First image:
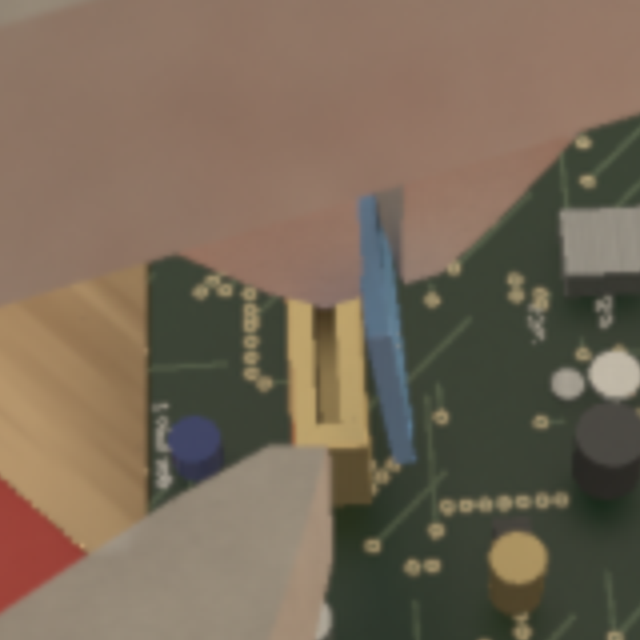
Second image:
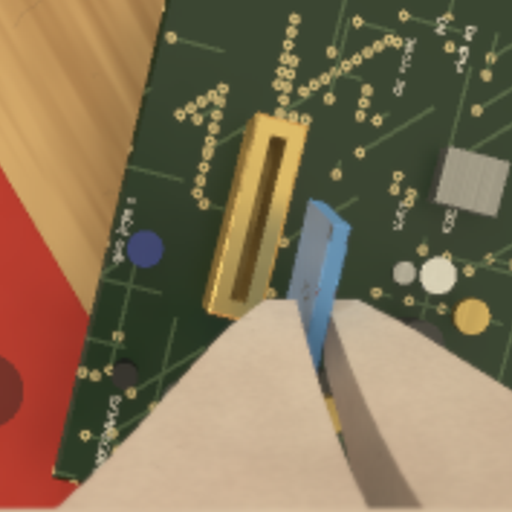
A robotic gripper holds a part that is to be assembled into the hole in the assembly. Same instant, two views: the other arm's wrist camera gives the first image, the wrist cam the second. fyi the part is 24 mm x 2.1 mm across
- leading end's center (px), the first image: [392, 352]
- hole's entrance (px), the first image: [324, 322]
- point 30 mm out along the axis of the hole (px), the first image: [304, 151]
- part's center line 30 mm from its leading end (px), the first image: [366, 218]
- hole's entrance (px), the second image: [258, 219]
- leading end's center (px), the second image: [297, 285]
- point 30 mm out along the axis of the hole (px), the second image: [288, 217]
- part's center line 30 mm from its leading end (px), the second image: [315, 329]
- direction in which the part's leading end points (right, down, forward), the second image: [0.02, -0.21, 0.98]
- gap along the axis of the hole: 6.1 mm
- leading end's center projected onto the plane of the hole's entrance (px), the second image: [291, 282]
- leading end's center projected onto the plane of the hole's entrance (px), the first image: [393, 381]

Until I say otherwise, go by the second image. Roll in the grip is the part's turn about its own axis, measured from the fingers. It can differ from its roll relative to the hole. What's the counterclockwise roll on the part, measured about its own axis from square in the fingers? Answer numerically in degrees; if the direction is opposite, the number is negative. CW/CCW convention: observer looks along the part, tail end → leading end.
-11

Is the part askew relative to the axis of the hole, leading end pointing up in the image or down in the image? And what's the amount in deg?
up, 6 degrees

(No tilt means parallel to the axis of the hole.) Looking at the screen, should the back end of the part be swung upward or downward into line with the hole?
upward

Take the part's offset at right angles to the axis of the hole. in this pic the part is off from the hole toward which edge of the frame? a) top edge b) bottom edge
b

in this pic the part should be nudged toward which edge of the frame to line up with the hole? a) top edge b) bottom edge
a
